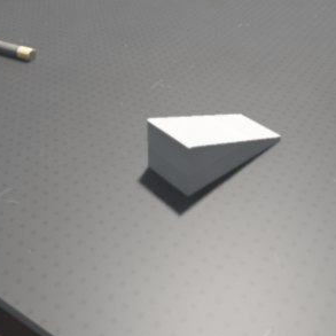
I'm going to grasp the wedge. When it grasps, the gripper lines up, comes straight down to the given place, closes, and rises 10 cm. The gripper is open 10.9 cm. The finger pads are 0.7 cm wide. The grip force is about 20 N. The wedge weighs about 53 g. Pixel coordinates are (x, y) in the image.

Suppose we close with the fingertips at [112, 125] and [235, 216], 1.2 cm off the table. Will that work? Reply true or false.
true
